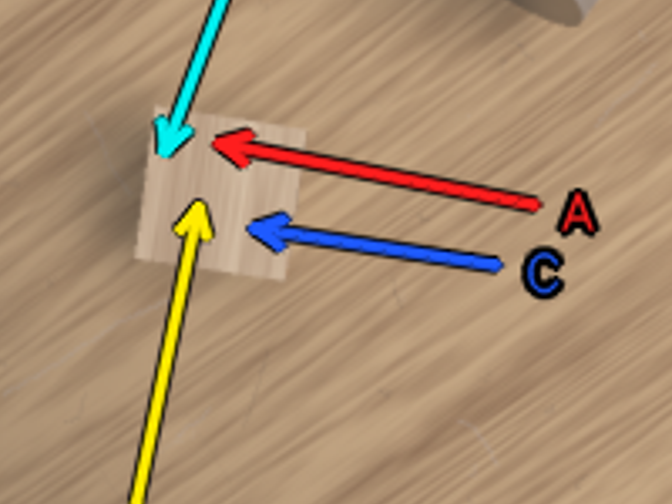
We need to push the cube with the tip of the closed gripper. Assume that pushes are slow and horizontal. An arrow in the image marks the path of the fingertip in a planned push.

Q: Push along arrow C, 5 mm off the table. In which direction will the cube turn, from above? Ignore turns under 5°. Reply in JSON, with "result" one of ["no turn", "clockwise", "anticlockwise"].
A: {"result": "clockwise"}
